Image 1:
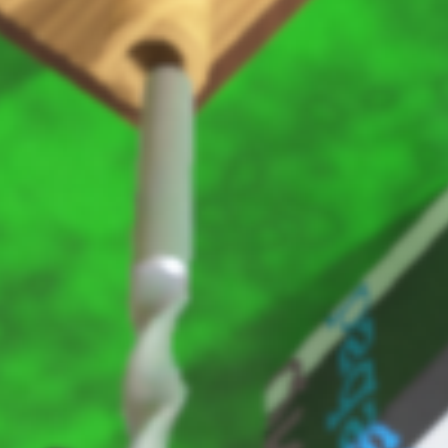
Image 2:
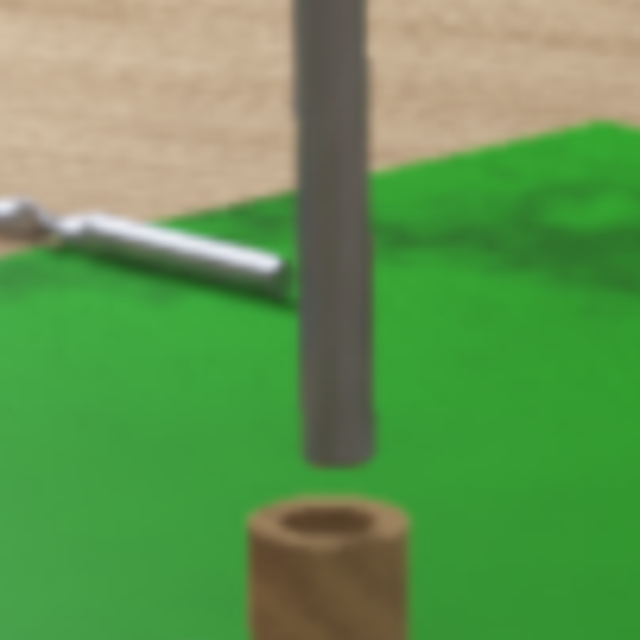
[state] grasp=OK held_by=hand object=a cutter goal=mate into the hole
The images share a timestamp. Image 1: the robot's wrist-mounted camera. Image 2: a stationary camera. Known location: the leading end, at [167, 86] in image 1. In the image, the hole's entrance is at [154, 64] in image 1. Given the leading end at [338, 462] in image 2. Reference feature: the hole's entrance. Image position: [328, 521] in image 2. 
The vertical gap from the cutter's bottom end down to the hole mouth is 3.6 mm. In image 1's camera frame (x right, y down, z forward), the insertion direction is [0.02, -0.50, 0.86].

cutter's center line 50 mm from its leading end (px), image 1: [152, 426]
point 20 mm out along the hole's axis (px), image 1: [139, 181]
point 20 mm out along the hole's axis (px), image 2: [326, 226]
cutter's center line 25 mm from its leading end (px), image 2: [331, 86]
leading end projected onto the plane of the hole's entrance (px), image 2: [338, 514]
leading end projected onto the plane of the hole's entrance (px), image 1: [170, 66]

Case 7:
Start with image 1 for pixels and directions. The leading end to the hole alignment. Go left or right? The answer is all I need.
left

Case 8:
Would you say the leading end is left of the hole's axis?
no

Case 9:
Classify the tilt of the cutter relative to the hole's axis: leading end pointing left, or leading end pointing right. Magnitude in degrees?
left, 2°

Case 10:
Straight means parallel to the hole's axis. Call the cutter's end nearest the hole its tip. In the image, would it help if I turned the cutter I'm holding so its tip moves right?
Yes

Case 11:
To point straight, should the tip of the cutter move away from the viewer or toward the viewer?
toward

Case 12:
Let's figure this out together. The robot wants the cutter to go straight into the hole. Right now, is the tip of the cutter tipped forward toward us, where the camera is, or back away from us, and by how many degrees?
Back away from us, 2 degrees.

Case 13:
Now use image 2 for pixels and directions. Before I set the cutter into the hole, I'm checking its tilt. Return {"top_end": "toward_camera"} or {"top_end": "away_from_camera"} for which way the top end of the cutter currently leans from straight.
{"top_end": "away_from_camera"}

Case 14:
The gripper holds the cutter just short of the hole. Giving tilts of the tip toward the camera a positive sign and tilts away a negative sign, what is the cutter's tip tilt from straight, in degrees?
+3°
